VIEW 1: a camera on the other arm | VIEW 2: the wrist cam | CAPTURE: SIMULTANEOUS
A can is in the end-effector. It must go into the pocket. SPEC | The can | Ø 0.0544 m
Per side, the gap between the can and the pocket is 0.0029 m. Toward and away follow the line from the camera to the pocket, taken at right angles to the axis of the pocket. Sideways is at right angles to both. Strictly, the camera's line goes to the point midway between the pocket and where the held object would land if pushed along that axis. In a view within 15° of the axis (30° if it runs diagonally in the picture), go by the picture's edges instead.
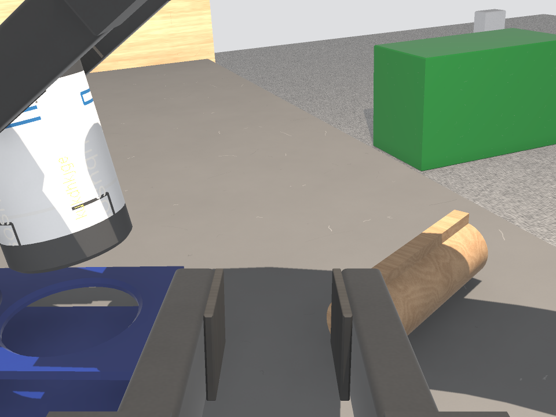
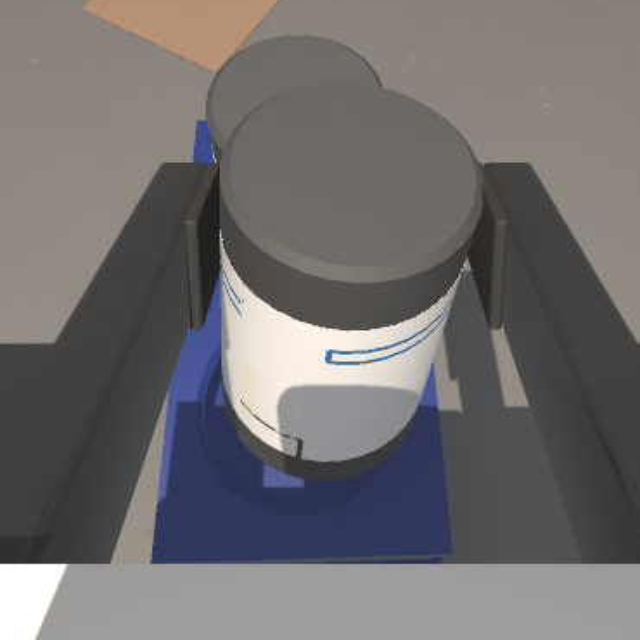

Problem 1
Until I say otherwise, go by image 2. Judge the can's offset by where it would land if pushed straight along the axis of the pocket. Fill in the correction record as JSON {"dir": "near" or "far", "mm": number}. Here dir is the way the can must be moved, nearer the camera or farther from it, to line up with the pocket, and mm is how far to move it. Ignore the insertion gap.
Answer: {"dir": "far", "mm": 5}

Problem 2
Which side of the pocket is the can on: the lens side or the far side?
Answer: the lens side

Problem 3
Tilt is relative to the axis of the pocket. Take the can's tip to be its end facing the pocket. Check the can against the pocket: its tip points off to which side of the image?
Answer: Left

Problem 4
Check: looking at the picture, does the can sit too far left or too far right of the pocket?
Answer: Too far right

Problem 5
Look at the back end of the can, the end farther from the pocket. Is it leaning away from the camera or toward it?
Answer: Away

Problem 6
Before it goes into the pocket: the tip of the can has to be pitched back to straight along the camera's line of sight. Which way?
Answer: Away from the lens
